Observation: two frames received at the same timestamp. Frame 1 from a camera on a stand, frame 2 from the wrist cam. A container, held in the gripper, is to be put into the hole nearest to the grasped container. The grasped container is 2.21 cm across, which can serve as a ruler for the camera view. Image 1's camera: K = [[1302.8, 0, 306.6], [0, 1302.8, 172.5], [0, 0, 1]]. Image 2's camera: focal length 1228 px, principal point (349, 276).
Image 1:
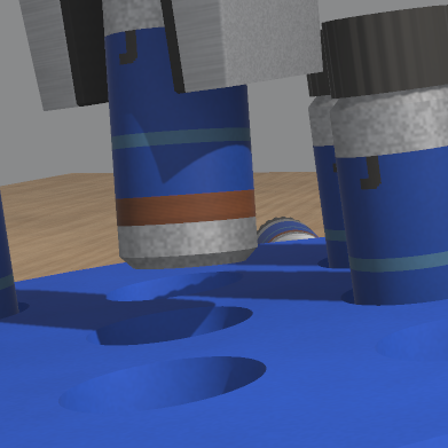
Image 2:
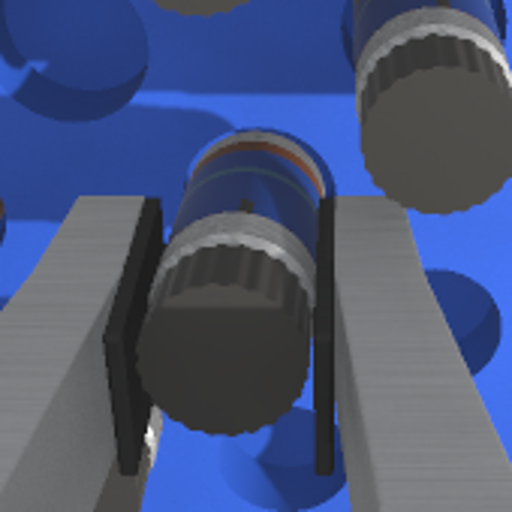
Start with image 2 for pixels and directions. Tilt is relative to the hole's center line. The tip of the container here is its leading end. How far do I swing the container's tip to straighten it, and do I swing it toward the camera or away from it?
6°, toward the camera
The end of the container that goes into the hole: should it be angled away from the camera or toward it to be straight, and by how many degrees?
Toward the camera, 6°
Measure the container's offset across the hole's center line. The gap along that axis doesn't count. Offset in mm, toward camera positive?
5.5 mm
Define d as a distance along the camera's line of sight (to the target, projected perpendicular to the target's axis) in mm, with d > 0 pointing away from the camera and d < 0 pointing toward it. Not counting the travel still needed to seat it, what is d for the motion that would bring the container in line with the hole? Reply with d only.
5.5
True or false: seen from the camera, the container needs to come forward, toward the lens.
False
